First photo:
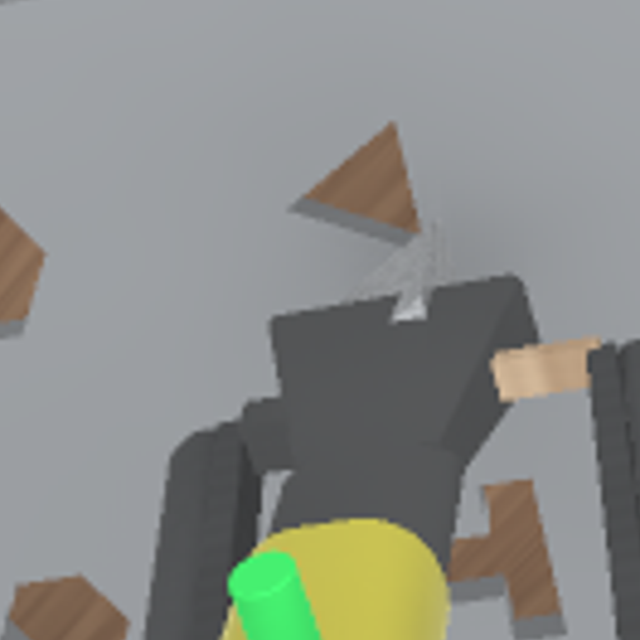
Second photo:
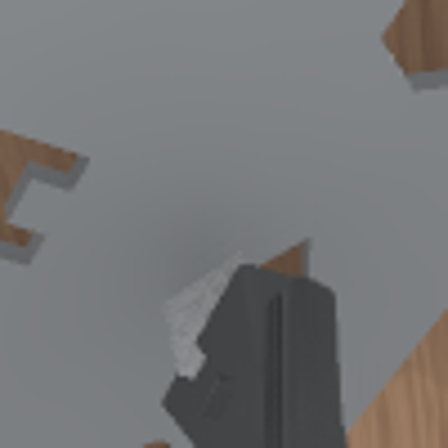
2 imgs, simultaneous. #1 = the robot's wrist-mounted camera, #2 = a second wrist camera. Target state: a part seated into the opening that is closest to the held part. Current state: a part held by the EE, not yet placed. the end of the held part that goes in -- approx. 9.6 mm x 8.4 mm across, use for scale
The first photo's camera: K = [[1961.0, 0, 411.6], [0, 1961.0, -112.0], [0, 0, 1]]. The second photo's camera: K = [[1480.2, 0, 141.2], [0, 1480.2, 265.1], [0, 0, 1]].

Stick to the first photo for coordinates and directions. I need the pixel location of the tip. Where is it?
(420, 278)

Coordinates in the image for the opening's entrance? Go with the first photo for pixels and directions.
(369, 195)

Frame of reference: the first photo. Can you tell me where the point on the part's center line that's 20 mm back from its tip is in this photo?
(381, 441)

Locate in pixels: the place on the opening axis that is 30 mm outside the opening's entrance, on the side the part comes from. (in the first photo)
(323, 408)

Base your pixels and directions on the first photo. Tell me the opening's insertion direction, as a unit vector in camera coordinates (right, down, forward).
[0.07, -0.26, 0.96]

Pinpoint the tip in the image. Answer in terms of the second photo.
(216, 293)

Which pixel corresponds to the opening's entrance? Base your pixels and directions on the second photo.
(279, 280)

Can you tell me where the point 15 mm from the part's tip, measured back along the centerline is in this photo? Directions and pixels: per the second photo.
(245, 390)

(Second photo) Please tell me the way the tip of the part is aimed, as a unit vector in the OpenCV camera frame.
[-0.14, -0.58, 0.81]

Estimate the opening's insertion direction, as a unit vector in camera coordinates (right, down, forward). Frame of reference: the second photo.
[-0.15, -0.65, 0.75]

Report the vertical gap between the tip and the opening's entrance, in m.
0.002 m

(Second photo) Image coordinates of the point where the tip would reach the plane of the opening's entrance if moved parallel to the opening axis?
(213, 282)

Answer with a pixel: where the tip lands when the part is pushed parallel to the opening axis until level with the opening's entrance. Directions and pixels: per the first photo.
(421, 267)

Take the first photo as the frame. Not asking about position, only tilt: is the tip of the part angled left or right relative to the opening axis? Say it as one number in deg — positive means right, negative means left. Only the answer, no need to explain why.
3

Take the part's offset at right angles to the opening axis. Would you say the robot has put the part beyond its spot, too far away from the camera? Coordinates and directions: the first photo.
Yes

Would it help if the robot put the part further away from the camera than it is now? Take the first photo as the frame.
No

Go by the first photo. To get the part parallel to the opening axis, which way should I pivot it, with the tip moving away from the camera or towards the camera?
Away

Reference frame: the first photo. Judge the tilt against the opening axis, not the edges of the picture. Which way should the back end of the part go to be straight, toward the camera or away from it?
Toward the camera, by 5°.

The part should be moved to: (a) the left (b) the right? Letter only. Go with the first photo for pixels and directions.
a

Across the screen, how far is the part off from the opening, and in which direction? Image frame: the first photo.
5 mm to the right

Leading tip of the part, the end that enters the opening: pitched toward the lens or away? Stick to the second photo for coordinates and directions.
Away
